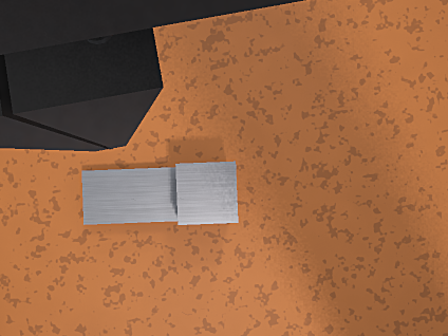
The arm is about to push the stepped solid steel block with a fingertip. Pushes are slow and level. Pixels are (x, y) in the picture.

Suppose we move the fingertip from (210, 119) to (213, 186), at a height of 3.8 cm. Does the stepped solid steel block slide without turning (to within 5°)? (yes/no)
no

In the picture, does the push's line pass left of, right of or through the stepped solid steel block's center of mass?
Right of it

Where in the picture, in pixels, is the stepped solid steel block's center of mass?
(181, 193)

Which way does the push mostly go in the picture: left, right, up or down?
down
